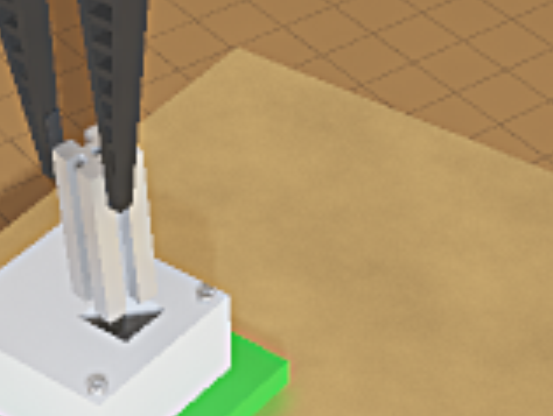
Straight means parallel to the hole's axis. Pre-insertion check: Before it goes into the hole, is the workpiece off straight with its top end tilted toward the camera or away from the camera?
Its top end is tilted 4° toward the camera.
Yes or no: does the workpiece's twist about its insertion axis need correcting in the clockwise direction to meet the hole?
No
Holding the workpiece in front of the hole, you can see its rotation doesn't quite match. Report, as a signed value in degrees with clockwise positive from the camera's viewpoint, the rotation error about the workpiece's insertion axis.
+12 degrees
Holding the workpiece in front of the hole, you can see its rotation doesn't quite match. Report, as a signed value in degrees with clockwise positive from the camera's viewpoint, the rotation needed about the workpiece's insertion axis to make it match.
-12 degrees
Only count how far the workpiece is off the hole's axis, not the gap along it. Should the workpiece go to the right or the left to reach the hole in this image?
The right
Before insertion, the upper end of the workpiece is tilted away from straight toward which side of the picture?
Left
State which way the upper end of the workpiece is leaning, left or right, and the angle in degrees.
Left, 2 degrees
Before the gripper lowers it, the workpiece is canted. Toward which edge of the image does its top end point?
Left
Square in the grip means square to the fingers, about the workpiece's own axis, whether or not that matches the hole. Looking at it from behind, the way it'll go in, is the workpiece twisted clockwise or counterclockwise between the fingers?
clockwise
